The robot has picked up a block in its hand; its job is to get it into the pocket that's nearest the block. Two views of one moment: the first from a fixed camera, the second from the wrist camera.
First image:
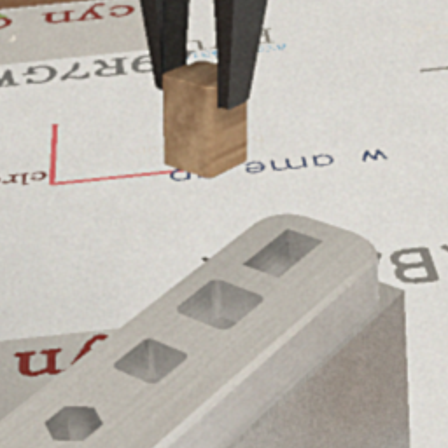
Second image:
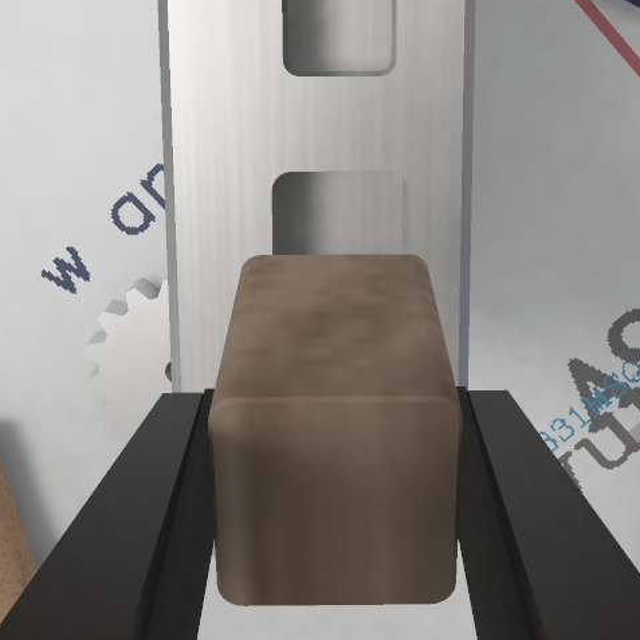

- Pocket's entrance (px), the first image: x=220, y=304
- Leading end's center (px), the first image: x=205, y=162
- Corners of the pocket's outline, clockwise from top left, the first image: x=172, y=310, x=214, y=277, x=267, y=297, x=226, y=332
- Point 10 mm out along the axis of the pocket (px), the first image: x=216, y=270
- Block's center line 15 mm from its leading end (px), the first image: x=205, y=103
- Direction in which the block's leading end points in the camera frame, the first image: [0.00, 0.96, 0.29]
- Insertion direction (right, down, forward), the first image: [0.09, 0.91, 0.41]
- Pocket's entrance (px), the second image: x=340, y=238
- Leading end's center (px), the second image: x=335, y=338
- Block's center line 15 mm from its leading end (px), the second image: x=335, y=439
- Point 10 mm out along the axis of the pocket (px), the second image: x=340, y=257
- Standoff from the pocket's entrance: 41.1 mm
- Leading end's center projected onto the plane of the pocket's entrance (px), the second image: x=337, y=232
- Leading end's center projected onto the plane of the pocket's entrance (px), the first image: x=219, y=306
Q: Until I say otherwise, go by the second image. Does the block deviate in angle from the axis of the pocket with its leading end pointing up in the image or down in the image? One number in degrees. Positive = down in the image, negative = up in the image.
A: -9
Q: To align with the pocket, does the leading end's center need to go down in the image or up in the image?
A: Down
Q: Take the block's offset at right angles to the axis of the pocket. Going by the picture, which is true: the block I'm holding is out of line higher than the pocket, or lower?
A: higher
